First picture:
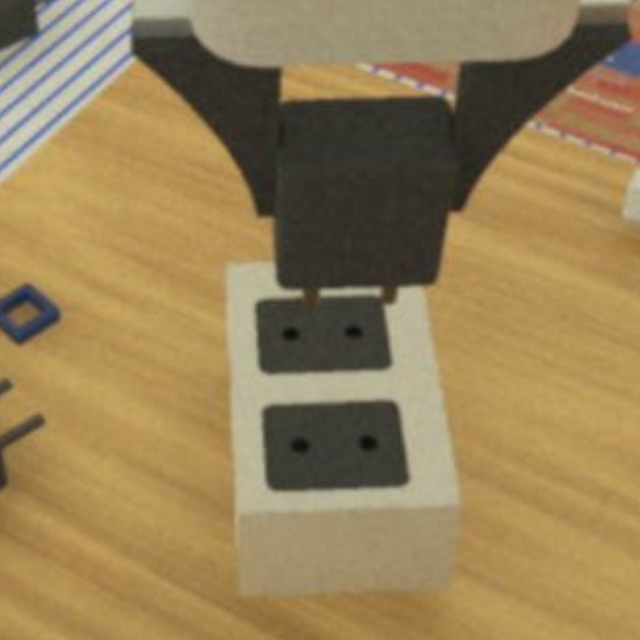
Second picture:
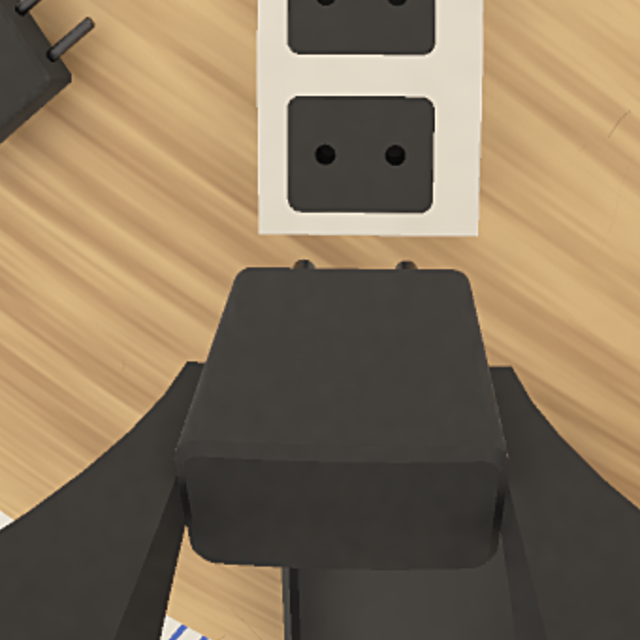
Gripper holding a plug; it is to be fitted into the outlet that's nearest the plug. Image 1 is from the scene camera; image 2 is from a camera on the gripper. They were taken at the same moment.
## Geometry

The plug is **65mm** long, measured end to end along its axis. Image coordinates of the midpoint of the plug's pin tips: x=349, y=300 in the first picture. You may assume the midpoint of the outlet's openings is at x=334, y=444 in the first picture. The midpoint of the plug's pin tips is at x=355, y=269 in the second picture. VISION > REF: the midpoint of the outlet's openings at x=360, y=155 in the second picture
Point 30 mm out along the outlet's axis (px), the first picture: x=336, y=372
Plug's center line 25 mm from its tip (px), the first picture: x=355, y=240
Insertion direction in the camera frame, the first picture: [0.02, 0.75, 0.67]
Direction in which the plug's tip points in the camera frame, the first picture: [0.00, 0.60, 0.80]
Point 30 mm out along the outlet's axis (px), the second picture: x=356, y=172
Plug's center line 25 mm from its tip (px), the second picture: x=351, y=340
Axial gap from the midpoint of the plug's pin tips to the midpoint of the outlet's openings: 69.4 mm
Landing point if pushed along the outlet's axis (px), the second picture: x=364, y=199
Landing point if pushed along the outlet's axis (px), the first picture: x=341, y=478
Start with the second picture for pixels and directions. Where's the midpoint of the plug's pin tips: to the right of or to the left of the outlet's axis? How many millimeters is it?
1.0 mm right
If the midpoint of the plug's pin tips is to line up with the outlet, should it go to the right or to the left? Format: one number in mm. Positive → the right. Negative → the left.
-1.0
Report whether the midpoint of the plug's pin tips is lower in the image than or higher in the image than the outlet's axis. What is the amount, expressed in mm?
12.2 mm lower
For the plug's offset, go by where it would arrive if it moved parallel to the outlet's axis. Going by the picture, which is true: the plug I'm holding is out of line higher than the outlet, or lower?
lower
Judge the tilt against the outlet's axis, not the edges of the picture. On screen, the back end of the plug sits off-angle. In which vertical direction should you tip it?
Up
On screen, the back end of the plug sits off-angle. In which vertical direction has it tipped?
Down
